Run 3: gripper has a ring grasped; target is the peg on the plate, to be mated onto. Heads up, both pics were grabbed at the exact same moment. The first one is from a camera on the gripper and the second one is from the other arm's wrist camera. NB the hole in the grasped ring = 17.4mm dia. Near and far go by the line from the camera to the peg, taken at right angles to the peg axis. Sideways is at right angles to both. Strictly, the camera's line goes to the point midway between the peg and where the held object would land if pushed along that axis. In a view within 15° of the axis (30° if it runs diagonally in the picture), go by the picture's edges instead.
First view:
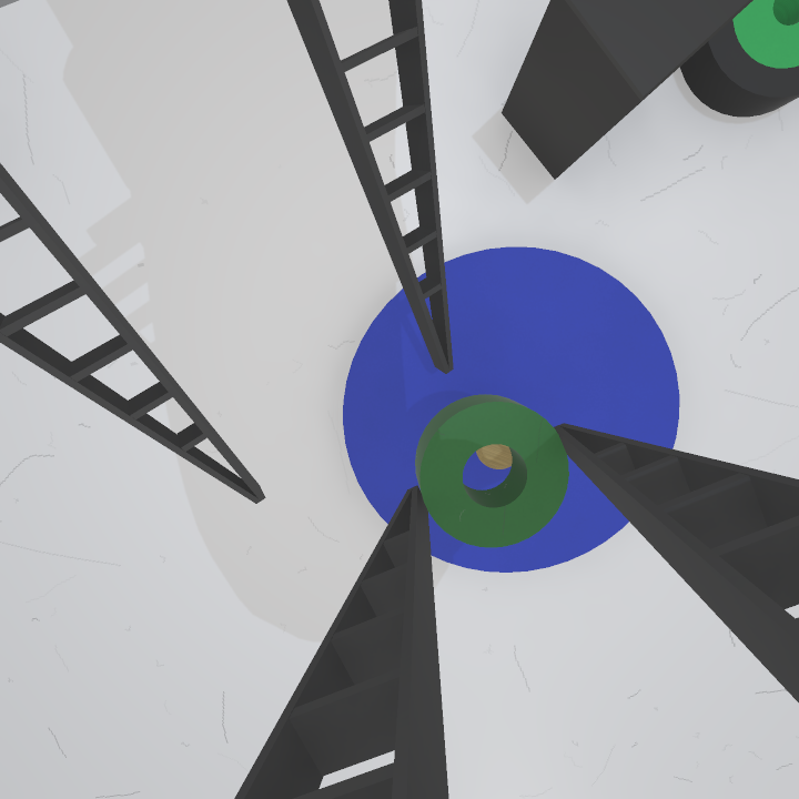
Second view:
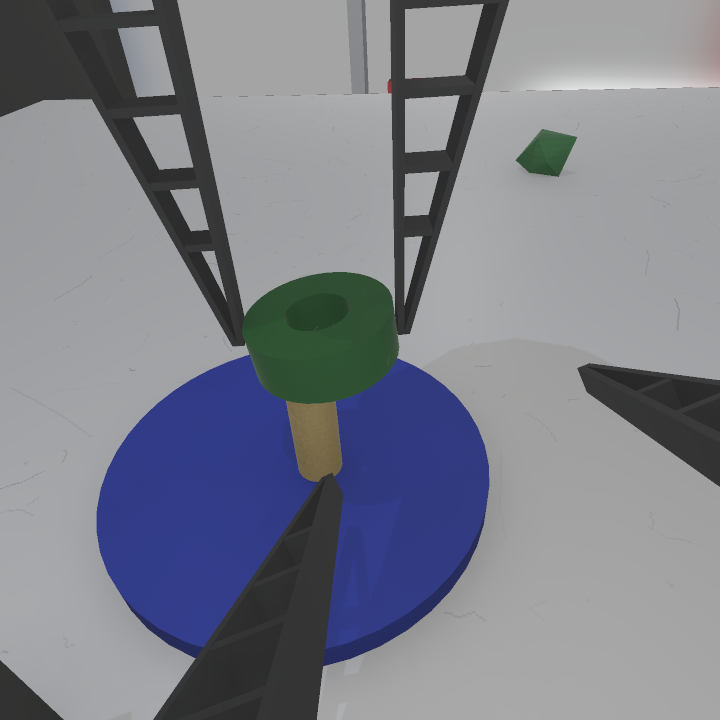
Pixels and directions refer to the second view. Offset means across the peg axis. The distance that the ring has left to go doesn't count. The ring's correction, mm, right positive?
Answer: -6.4 mm
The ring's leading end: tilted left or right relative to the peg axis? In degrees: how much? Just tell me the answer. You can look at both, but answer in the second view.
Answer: right, 6°
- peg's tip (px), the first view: (500, 448)
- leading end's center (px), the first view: (482, 461)
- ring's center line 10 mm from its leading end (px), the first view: (491, 471)
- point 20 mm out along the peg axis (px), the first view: (513, 470)
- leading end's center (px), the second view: (327, 354)
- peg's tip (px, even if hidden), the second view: (306, 369)
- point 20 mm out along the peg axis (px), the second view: (297, 309)
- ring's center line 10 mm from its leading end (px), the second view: (320, 325)
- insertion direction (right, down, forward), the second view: [0.05, 0.79, 0.62]
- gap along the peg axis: 4.6 mm
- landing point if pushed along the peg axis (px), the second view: (328, 367)
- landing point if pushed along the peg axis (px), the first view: (481, 456)
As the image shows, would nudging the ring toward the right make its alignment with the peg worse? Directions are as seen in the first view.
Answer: No
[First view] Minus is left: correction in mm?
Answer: 6.4 mm
